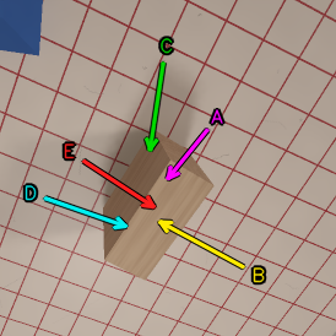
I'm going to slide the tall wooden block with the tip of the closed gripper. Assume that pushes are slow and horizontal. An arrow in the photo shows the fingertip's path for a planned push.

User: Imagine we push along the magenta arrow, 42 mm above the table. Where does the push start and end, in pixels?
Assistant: From (207, 130) to (168, 178)

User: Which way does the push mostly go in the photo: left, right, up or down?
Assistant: down

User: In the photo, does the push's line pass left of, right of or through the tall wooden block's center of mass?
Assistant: Through it

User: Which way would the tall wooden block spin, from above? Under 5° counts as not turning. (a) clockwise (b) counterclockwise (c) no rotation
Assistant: c
